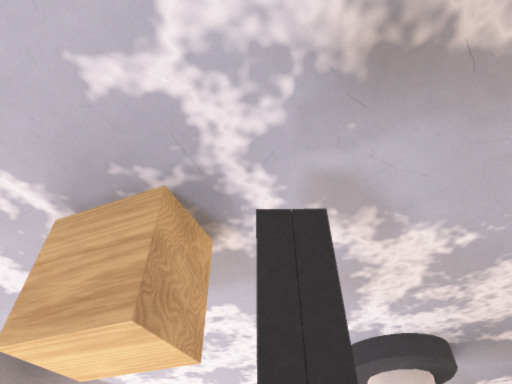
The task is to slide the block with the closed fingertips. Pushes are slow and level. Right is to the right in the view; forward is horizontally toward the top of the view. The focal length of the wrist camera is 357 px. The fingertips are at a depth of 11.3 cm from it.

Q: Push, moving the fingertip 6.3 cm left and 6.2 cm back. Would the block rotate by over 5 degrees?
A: Yes

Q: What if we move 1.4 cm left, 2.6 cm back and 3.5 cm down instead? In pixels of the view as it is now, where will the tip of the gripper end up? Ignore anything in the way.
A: (248, 200)

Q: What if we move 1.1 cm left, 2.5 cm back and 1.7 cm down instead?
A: (254, 233)

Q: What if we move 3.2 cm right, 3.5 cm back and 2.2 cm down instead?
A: (355, 236)

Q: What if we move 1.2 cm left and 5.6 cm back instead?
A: (252, 308)
